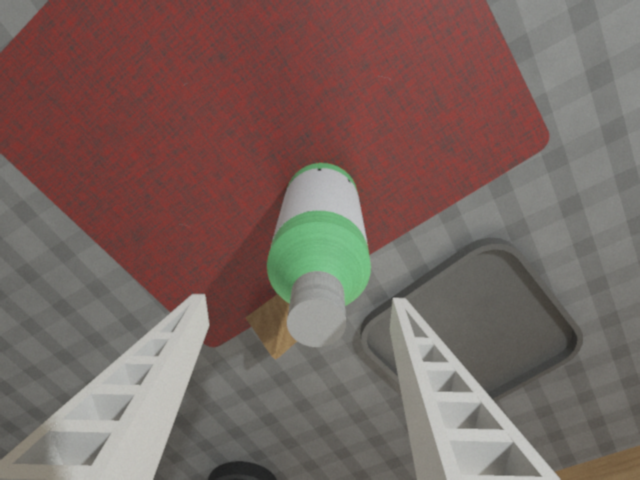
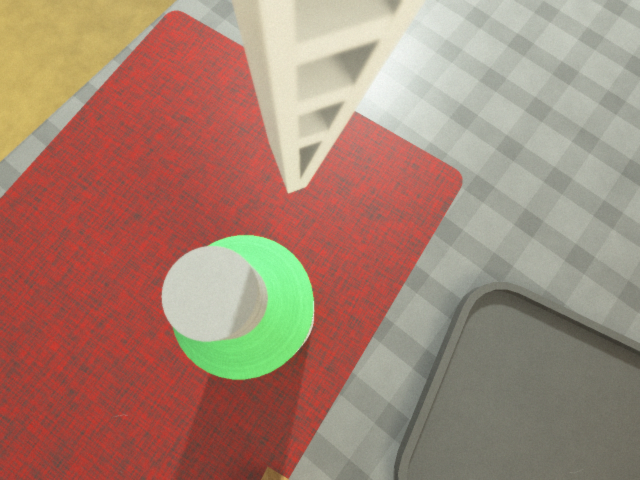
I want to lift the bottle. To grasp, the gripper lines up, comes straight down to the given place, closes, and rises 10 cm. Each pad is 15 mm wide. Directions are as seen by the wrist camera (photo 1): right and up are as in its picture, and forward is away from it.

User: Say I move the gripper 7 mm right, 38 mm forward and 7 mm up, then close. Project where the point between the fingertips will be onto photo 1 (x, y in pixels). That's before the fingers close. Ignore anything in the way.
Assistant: [316, 284]

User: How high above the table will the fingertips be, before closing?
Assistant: 153 mm

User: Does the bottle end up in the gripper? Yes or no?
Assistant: Yes

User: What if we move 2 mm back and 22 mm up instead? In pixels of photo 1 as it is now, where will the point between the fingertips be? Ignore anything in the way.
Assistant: [298, 257]

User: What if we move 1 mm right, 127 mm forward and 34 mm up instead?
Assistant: [309, 232]

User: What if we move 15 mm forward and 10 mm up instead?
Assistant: [300, 283]

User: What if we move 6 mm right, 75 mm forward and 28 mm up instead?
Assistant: [315, 241]
